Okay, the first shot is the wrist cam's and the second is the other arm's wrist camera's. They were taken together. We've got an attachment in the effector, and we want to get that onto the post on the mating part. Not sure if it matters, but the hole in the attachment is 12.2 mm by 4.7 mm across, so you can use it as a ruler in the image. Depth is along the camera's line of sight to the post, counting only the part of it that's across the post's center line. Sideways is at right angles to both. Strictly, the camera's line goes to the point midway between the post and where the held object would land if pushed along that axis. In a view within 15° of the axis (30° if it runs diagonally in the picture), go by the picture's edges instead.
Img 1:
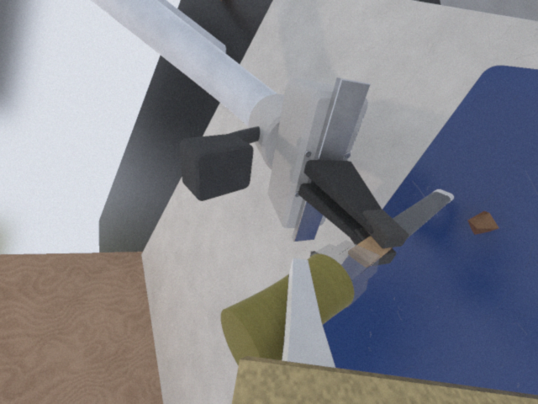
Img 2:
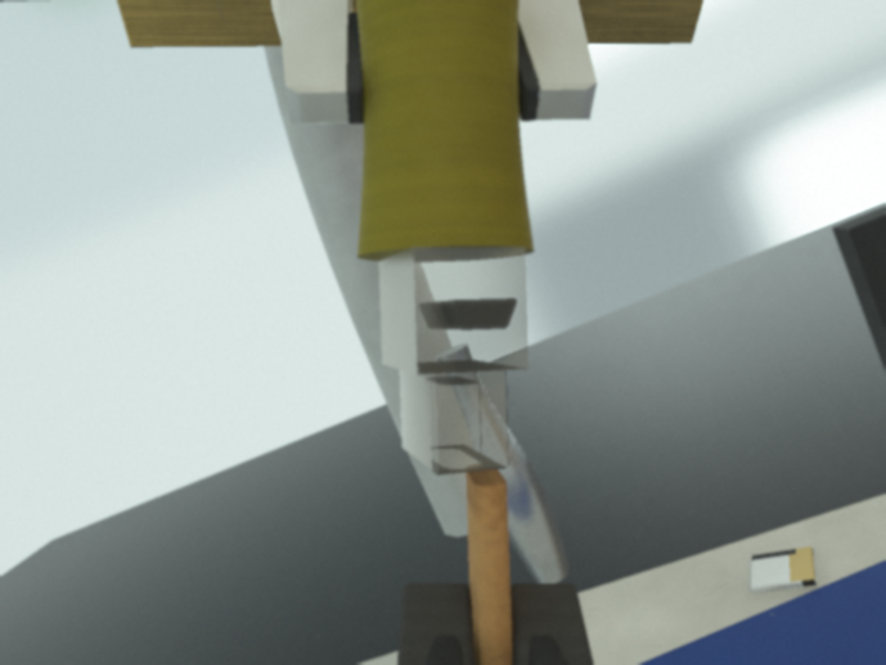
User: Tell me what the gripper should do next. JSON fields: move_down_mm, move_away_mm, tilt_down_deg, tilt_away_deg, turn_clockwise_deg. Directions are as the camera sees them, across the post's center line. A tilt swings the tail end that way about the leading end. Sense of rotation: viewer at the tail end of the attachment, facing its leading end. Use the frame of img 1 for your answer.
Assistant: {"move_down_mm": 0.6, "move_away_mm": 3.9, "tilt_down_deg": -1, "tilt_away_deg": 0, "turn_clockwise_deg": 11}
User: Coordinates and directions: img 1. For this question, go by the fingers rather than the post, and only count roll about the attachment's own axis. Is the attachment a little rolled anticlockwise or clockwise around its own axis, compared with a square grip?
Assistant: anticlockwise
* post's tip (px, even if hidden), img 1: (358, 258)
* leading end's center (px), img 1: (360, 255)
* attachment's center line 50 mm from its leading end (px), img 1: (276, 320)
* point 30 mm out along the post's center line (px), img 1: (316, 289)
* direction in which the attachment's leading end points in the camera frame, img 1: [0.75, -0.23, 0.62]
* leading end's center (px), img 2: (451, 458)
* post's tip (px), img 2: (485, 474)
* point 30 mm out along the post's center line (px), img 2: (477, 218)
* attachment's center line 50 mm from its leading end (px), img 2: (438, 31)
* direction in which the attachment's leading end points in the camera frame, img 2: [0.03, 1.00, 0.03]
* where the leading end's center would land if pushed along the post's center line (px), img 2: (452, 474)
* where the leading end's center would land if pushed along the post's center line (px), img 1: (362, 253)
